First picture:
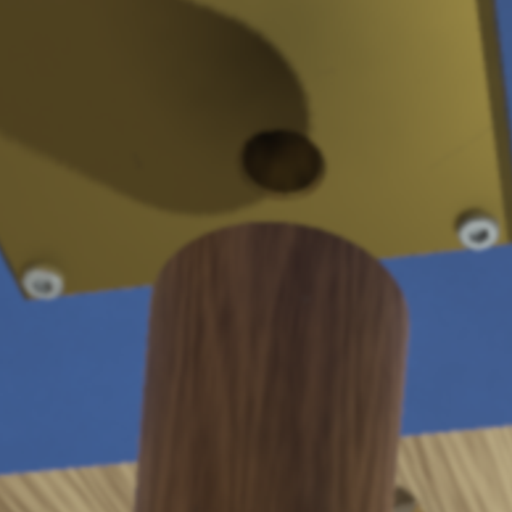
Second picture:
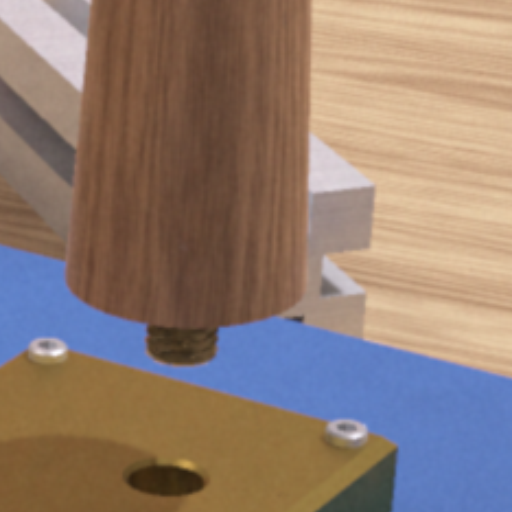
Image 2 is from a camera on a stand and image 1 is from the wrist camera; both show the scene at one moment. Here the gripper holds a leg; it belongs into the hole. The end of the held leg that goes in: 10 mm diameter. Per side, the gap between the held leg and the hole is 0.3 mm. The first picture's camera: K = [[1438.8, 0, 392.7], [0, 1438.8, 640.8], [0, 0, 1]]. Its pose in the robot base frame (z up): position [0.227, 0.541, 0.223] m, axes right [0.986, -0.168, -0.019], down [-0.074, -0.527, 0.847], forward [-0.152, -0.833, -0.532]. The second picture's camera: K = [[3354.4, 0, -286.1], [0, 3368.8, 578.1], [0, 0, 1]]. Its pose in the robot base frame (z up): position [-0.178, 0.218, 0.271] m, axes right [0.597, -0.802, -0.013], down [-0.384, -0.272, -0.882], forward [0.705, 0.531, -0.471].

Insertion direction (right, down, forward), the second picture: [0.01, 0.88, 0.47]
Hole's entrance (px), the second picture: [166, 476]
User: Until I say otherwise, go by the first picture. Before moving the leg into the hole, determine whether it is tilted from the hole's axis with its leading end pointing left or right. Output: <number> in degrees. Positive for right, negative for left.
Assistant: 0
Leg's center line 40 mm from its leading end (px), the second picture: [197, 68]
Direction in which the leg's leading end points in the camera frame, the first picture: [0.02, -0.85, 0.53]
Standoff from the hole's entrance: 18.0 mm
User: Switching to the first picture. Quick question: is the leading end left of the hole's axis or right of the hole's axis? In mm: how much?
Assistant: Right, 1.6 mm
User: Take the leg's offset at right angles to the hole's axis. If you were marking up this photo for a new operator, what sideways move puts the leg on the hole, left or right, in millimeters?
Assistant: Left, 1.6 mm
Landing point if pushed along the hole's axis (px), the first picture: [293, 166]
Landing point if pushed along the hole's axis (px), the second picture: [174, 473]
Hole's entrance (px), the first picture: [281, 165]
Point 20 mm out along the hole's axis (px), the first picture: [271, 271]
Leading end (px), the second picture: [180, 353]
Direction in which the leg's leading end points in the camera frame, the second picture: [0.01, 0.88, 0.47]
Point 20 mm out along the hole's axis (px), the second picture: [173, 342]
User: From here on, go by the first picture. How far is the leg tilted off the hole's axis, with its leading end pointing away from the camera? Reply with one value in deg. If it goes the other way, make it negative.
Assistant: 0
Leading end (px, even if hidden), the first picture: [285, 261]
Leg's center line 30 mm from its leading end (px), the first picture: [270, 443]
